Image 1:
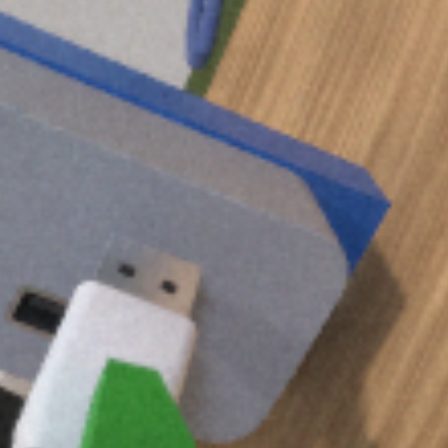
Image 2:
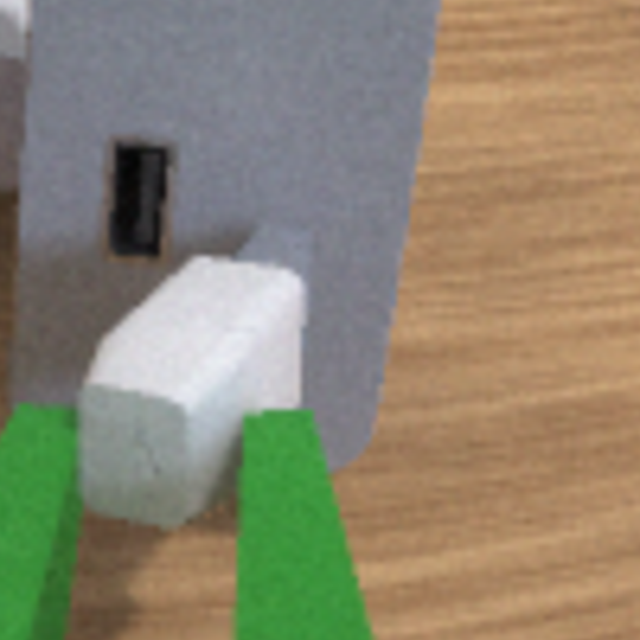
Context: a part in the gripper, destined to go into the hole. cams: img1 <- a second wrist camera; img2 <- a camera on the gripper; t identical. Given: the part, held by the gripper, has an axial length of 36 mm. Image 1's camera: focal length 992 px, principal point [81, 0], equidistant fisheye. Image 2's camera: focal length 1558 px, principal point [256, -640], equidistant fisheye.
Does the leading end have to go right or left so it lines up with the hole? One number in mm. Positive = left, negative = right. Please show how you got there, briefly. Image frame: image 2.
Leading end at [286, 286], hole at [137, 201]
Gap along the axis ≈ 2.7 mm
Pushed straight in, it lands at [285, 270]
Its miss has a component of 152.7 px right
Scale that way ≈ 11.16 px/mm
Offset = 152.7 / 11.16 = 13.7 mm
=> 13.7

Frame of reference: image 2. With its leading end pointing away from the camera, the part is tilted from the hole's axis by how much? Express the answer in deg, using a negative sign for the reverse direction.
10

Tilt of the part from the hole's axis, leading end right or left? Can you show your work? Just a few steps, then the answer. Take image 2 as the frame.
Leading end at [286, 286]
30 mm back along its center line: [162, 425]
If it were straight, that would be at [287, 497]
The difference has a component of 130.8 px left
At about 13.9 px/mm, that's 130.8 / 13.9 = 9.4 mm
Its tail end leans asin(9.4 / 30) = 18° that way, so its leading end points right
=> right

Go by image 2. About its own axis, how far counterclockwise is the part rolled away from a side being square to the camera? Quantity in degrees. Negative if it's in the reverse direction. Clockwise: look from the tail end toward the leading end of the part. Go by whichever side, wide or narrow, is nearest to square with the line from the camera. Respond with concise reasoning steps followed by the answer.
Across its leading end, its midline runs from [261, 282] to [310, 289]
Square to the camera, that would run from [266, 271] to [305, 301]
So it's rolled about 34° counterclockwise
=> 34

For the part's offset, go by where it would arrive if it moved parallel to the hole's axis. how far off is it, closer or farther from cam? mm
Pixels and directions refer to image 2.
farther, 6.5 mm

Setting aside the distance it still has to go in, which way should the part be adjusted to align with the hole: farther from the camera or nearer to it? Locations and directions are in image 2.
Nearer
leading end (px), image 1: [152, 261]
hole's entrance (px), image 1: [61, 321]
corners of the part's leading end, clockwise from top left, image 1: [112, 230], [204, 266], [191, 291], [102, 255]
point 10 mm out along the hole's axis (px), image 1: [60, 362]
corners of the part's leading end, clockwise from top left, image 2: [263, 223], [312, 229], [308, 347], [260, 340]
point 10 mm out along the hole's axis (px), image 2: [128, 259]
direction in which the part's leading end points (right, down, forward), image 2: [0.31, 0.19, 0.93]
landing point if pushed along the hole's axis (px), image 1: [151, 251]

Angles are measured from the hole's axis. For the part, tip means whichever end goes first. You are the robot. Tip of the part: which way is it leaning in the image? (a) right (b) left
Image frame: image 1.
a

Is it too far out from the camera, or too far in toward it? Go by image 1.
Too far in toward the camera, 9.6 mm.

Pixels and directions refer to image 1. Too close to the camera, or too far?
Too close.
